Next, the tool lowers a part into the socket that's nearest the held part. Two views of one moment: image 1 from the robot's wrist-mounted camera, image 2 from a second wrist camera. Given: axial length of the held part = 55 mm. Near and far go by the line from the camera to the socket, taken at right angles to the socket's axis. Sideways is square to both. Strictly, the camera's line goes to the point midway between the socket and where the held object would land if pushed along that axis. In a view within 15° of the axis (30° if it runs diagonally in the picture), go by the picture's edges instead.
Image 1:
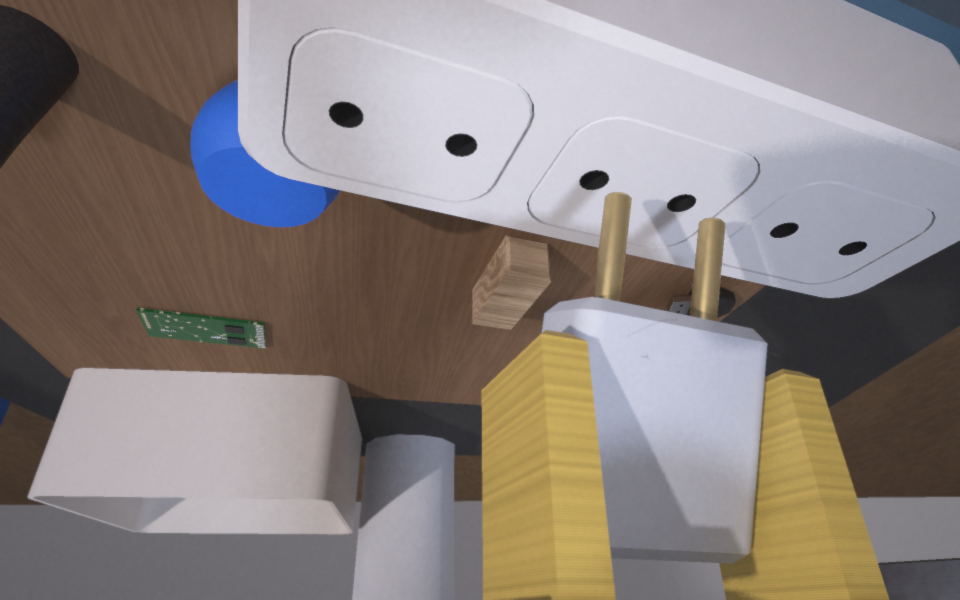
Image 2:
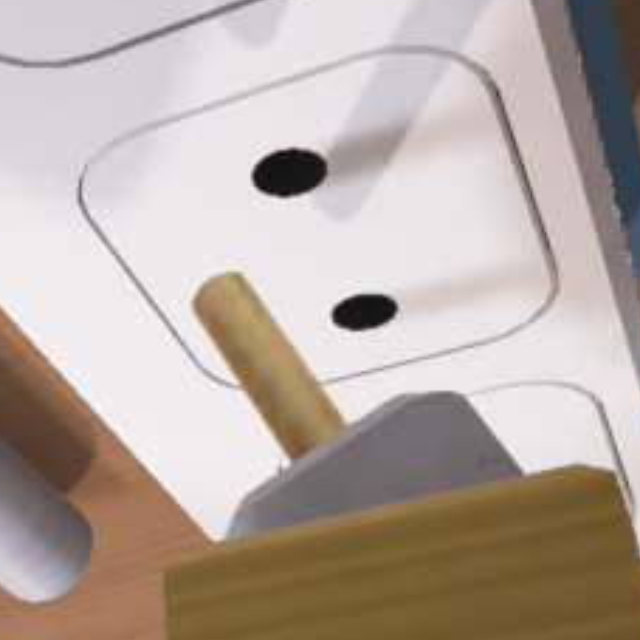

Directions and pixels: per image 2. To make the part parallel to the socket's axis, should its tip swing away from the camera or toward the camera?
toward

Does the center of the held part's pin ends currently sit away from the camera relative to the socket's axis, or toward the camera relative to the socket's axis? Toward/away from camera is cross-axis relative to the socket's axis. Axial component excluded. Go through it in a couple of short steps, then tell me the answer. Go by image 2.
Image 2: tip at (262, 357), socket at (329, 247)
Image 1: tip at (666, 208), socket at (639, 192)
Let g be the gap along the axis, d the offset away from image 2's camera, and s the offset to the right in image 2
s ≈ -5.8 mm
In image 2 it looks 7.3 mm out along the axis: 0.8 g + 0.6 d + 0.02 s = 7.3
In image 1 it looks 3.7 mm out along the axis: 0.78 g - 0.51 d + 0.35 s = 3.7
Solving: g = 8.2 mm, d = 1.4 mm
So: away

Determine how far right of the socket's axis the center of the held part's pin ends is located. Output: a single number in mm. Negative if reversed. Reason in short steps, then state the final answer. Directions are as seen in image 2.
Tip at (262, 357), socket at (329, 247)
Gap along the axis ≈ 8.2 mm
Pushed straight in, it lands at (253, 268)
Its miss has a component of 77.2 px left
Scale that way ≈ 13.31 px/mm
Offset = 77.2 / 13.31 = 5.8 mm
So: -5.8

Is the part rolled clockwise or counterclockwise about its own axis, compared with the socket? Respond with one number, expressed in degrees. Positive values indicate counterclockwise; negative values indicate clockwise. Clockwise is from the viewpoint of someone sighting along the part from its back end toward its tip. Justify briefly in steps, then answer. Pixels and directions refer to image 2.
Across its tip, its midline runs from (238, 373) to (285, 341)
Matched to the socket, that would run from (238, 373) to (285, 341)
So it's rolled about 0°
So: 0

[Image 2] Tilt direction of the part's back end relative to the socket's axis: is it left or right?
right

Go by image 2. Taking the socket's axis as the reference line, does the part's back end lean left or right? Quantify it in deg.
right, 23 degrees
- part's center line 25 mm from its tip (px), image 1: (651, 354)
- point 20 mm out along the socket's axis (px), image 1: (656, 284)
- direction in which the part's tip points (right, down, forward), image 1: [0.14, -0.98, 0.13]
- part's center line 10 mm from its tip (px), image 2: (326, 453)
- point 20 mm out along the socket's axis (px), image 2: (358, 480)
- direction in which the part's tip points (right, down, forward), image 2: [-0.37, -0.71, 0.60]
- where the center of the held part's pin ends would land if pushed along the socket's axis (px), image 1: (659, 171)
